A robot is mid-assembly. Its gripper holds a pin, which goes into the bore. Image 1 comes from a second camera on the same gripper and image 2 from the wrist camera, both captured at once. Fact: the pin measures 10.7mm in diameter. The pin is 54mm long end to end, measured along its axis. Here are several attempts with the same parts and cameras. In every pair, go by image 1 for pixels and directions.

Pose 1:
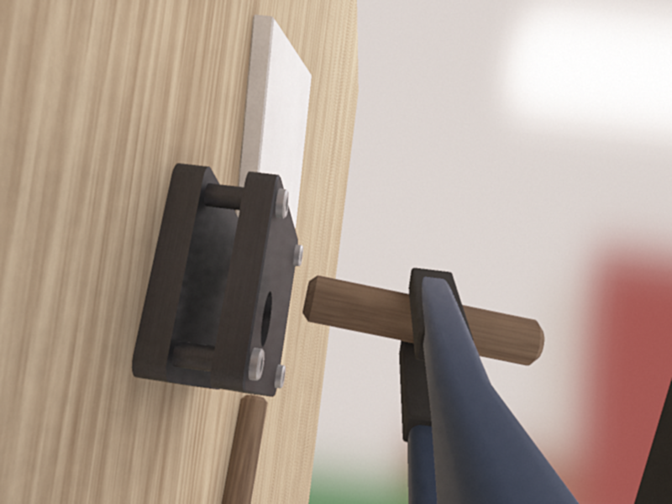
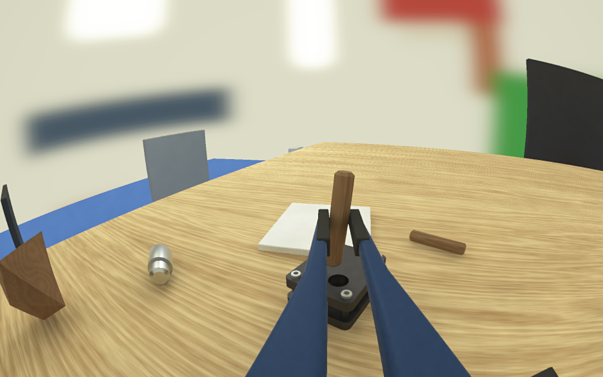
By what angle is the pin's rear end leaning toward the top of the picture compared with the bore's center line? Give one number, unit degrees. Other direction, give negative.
-4

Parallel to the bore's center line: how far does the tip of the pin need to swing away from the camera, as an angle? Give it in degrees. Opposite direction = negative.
6

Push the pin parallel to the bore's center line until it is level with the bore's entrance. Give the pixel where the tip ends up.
(273, 292)

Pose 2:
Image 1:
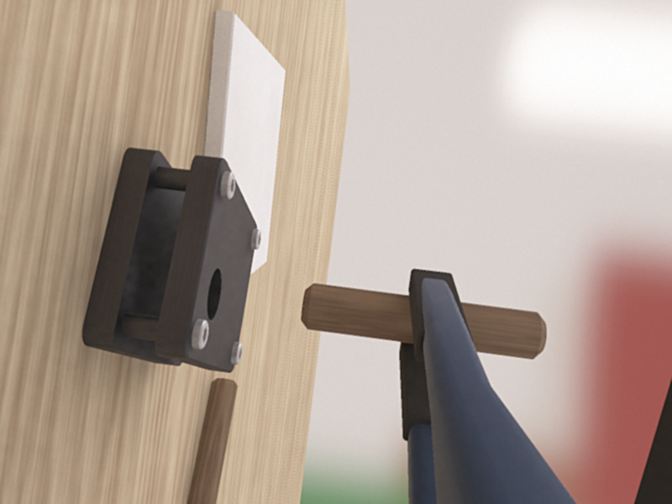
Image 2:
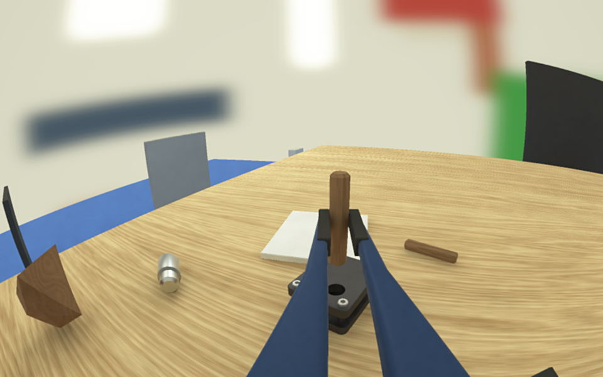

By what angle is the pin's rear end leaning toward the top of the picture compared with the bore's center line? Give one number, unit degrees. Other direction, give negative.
0

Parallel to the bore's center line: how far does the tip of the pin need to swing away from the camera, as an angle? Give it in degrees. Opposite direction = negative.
0

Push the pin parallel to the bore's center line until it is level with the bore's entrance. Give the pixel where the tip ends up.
(214, 294)
